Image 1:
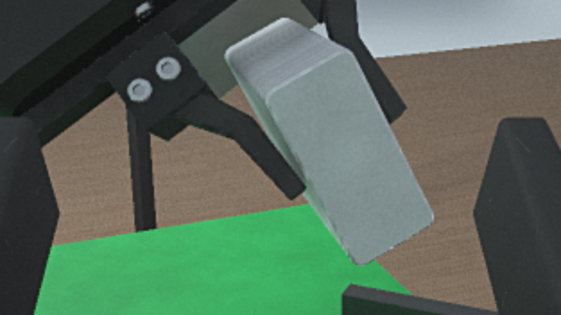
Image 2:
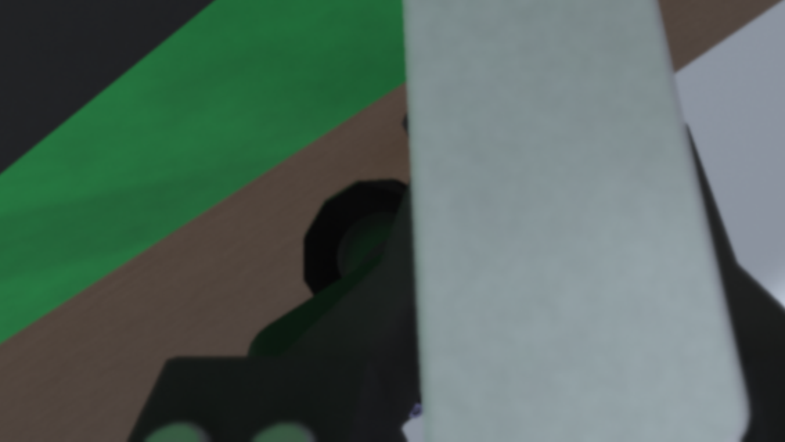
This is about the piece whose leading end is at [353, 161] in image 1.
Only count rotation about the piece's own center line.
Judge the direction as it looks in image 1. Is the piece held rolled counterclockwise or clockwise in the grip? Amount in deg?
clockwise, 8 deg
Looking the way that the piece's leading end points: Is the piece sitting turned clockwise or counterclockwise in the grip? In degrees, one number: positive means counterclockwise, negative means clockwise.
8
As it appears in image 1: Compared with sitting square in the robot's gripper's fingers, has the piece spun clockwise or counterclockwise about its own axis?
clockwise
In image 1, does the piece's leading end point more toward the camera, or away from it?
toward
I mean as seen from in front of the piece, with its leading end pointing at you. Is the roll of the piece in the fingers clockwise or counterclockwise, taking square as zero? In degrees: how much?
clockwise, 8 deg
